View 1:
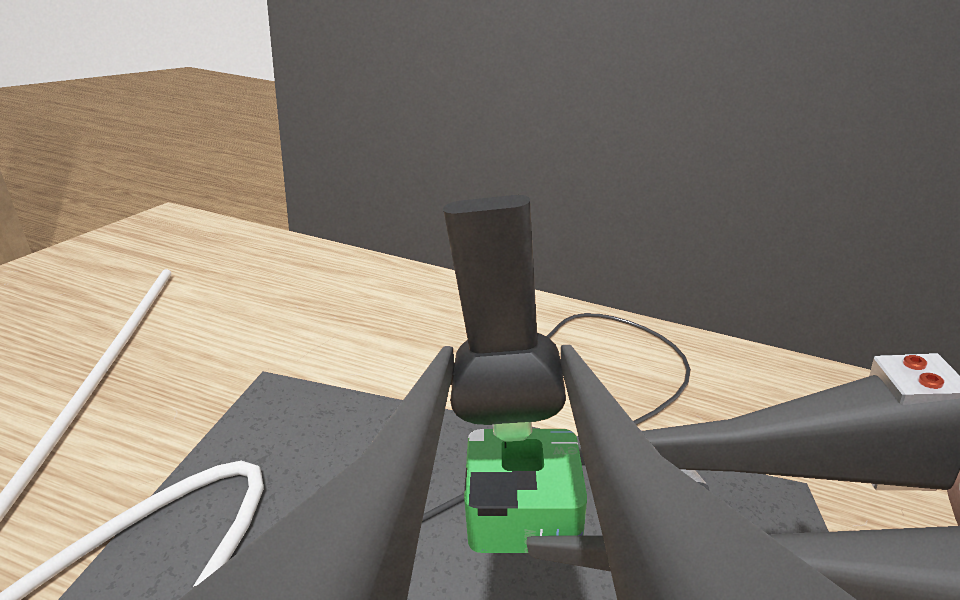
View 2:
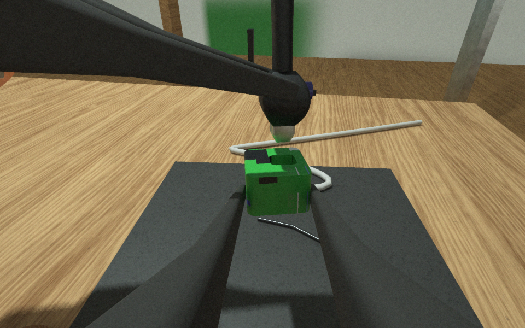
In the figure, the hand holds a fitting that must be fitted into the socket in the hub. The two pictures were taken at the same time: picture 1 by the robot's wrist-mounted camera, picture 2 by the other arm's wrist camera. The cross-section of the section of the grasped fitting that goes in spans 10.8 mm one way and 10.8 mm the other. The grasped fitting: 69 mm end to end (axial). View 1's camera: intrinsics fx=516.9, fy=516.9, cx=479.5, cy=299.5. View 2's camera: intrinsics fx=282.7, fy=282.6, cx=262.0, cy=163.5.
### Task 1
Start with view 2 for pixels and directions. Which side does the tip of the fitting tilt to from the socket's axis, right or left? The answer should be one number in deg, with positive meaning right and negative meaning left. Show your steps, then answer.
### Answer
Tip at (282, 140)
50 mm back along its center line: (281, 24)
If it were straight, that would be at (283, 23)
The difference has a component of 1.6 px left
At about 2.44 px/mm, that's 1.6 / 2.44 = 0.7 mm
Its back end leans asin(0.7 / 50) = 1° that way, so its tip points right
Answer: 1
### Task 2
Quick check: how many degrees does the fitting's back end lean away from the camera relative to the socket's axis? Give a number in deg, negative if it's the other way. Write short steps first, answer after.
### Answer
If it were straight, the fitting would be seen about 71° from end-on
It's seen about 75° from end-on
Its back end leans 75 - 71 = 4° away from the camera, so its tip points toward the camera
Answer: 4
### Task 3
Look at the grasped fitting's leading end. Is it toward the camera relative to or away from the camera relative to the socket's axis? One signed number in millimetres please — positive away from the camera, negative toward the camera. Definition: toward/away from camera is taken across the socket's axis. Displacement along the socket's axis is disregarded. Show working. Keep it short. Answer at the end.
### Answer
View 2: tip at (282, 140), socket at (282, 159)
View 1: tip at (513, 432), socket at (522, 454)
Let g be the gap along the axis, d the offset away from view 2's camera, and s the offset to the right in view 2
s ≈ -0.3 mm
In view 2 it looks 9.0 mm out along the axis: 0.92 g + 0.39 d = 9.0
In view 1 it looks -2.4 mm across the axis (right is positive): -0.99 d + 0.11 s = -2.4
Solving: g = 8.8 mm, d = 2.4 mm
Answer: 2.4
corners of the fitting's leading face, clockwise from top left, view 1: (502, 424), (524, 423), (525, 440), (502, 441)
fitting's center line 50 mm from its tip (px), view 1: (495, 279)
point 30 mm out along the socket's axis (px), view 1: (522, 374)
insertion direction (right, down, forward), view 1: [0.04, 0.86, 0.51]
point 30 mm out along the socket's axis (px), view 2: (283, 96)
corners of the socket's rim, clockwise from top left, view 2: (268, 155), (292, 154), (297, 164), (271, 165)
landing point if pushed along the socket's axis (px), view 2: (282, 157)
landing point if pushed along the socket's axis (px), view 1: (514, 454)
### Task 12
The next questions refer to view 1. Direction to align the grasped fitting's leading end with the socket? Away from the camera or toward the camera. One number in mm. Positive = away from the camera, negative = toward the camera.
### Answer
0.0
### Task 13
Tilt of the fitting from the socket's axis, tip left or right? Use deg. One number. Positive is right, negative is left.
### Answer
5
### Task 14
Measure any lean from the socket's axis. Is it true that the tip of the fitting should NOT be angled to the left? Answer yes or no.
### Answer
no
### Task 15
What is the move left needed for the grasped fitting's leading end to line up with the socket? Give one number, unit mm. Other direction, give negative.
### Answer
-2.4
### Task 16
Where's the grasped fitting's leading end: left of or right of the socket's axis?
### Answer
left
